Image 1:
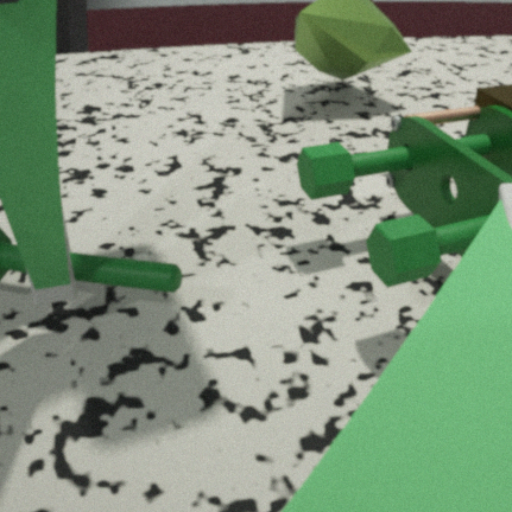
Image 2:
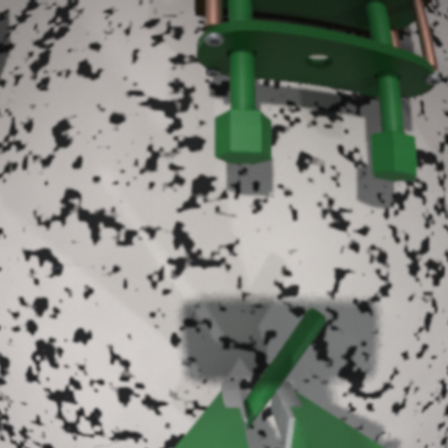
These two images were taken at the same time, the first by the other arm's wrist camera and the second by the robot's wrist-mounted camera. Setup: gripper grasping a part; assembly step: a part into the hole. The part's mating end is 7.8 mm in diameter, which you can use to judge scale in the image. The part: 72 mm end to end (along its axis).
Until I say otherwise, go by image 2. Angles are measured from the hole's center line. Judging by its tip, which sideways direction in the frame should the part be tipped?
Left

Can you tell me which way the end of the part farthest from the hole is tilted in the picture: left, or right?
Left

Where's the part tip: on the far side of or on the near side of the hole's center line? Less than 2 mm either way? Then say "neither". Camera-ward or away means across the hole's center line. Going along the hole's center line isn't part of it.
far side

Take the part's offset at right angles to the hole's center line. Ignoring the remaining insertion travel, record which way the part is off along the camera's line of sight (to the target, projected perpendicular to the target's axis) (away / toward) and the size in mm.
Away, 10.4 mm
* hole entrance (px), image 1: x=447, y=189
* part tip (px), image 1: x=179, y=278
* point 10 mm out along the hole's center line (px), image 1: x=421, y=194
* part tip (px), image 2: x=319, y=312
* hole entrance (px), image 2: x=319, y=62
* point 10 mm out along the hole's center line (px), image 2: x=321, y=87
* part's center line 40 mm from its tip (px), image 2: x=256, y=400
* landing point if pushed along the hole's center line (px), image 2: x=320, y=75
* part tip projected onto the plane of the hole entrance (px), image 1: x=450, y=221

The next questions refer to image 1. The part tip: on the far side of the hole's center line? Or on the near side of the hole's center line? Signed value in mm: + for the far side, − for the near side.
2.8

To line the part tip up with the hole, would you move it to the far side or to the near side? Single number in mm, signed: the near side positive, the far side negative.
2.8

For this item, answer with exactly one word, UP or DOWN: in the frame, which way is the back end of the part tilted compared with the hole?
UP

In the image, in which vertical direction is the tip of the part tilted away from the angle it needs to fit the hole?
Down
